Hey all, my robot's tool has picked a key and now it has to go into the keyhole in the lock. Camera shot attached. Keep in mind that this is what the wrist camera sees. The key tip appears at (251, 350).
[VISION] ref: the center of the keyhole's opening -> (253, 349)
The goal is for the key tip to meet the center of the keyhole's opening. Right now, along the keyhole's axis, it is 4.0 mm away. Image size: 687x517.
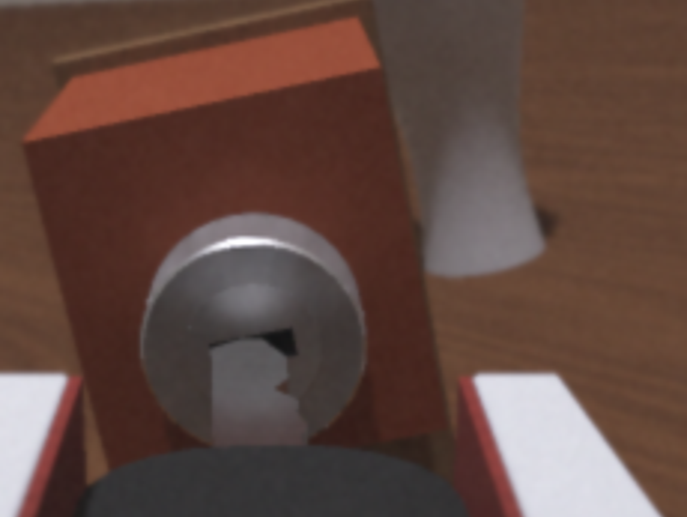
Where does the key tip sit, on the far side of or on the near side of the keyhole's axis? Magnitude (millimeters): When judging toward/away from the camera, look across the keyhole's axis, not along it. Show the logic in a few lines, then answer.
Leading end at (251, 350), keyhole at (253, 349)
Gap along the axis ≈ 4.0 mm
Pushed straight in, it lands at (251, 338)
Its miss has a component of 11.6 px to the near side
Scale that way ≈ 9.34 px/mm
Offset = 11.6 / 9.34 = 1.2 mm
Answer: Near side, 1.2 mm
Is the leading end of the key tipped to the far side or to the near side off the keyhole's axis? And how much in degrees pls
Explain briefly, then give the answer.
If it were straight, the key would be seen about 19° from end-on
It's seen about 16° from end-on
Its tail end leans 19 - 16 = 3° to the near side, so its leading end points to the far side
Answer: Far side, 3°
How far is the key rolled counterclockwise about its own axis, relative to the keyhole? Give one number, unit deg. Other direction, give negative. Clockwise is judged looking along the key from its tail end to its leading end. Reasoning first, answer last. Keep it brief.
Across its leading end, its midline runs from (239, 351) to (262, 350)
Matched to the keyhole, that would run from (239, 353) to (262, 348)
So it's rolled about 12° clockwise
Answer: -12
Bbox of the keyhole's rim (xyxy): [208, 327, 298, 372]
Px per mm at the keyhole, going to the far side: 9.3
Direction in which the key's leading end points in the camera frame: [-0.04, -0.27, 0.96]
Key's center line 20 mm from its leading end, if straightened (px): (248, 425)
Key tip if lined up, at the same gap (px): (253, 362)
